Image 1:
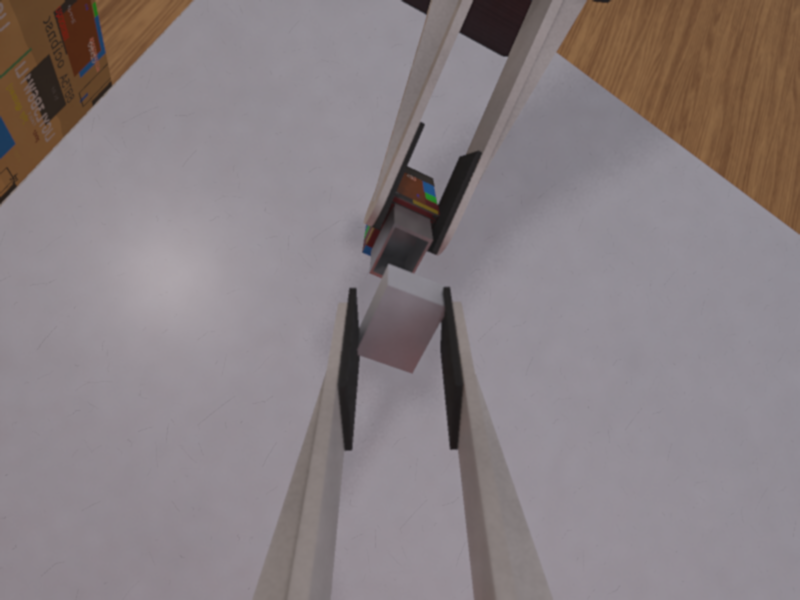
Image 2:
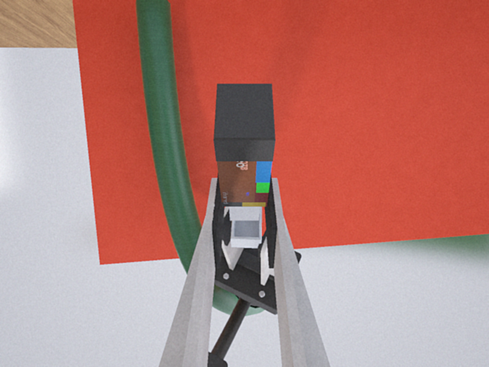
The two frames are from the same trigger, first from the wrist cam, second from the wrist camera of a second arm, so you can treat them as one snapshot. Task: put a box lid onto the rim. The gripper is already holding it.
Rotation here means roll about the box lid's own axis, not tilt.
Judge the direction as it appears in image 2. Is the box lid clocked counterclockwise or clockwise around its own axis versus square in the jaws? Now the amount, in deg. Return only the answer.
24 deg counterclockwise
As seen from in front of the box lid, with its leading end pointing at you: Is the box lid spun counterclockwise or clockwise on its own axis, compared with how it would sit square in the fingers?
Counterclockwise
